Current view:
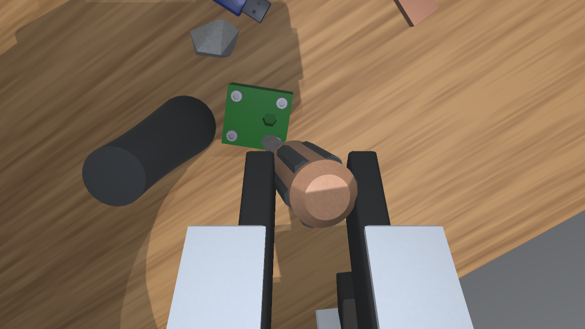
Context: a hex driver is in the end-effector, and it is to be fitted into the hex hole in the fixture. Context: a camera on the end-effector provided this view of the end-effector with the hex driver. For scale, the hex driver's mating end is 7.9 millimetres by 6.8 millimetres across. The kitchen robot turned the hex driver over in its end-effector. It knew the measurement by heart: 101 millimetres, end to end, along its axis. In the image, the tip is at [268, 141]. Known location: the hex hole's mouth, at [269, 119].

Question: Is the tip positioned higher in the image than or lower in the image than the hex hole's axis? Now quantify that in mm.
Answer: Lower, 5.4 mm

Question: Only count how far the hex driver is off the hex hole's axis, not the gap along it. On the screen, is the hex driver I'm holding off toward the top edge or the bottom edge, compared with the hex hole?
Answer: bottom

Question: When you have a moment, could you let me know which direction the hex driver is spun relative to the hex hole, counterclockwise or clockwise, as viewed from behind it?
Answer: Counterclockwise

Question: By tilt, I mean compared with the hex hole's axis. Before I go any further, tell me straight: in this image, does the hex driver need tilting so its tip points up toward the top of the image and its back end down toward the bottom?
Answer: Yes

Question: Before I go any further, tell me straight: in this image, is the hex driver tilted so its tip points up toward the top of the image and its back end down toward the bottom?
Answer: No

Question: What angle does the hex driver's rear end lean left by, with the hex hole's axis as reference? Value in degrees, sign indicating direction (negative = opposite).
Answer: -10.8

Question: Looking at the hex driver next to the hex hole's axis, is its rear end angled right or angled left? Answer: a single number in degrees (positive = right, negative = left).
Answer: 10.8
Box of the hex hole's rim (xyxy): [262, 113, 276, 126]
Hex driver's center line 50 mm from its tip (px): [287, 160]
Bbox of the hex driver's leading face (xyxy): [262, 135, 275, 147]
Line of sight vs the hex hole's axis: 9.8°
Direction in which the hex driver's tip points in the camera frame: [-0.20, -0.19, 0.96]

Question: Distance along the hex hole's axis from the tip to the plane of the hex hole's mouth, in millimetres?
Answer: Can't tell exactly from nearly end-on: probably 25 to 48 mm. A look from the side would settle it.
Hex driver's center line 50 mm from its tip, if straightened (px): [262, 172]
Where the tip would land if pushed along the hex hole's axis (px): [271, 129]
